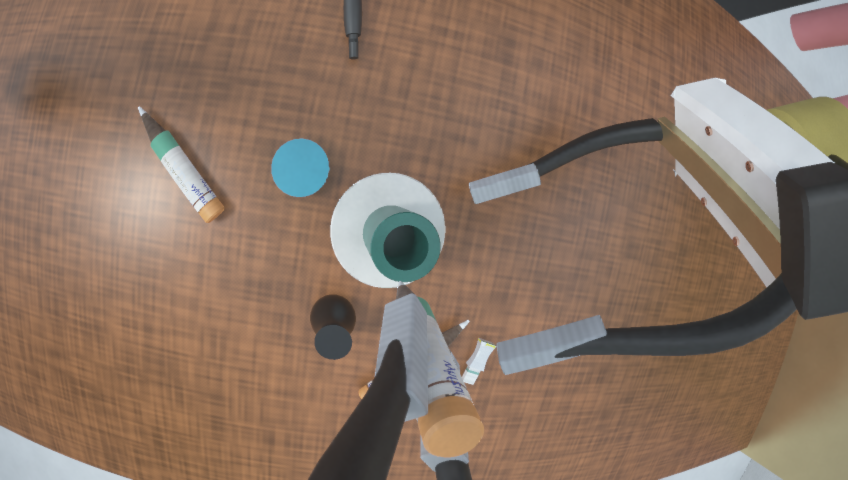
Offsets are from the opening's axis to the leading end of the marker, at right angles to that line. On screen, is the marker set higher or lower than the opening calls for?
lower
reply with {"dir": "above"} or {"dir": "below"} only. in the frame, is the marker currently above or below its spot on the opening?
{"dir": "below"}
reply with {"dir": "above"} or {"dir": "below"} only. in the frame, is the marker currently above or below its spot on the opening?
{"dir": "below"}
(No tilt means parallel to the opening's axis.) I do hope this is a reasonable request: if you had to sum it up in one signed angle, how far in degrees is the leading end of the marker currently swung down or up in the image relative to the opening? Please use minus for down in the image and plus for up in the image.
+10°
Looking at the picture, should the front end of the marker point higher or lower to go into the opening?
lower
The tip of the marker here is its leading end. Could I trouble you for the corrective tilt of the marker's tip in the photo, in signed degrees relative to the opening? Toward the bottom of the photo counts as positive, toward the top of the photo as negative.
+10°
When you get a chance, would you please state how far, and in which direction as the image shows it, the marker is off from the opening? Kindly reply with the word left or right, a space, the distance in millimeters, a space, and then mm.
left 6 mm
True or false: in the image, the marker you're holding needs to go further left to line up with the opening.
False
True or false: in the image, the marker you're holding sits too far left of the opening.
True
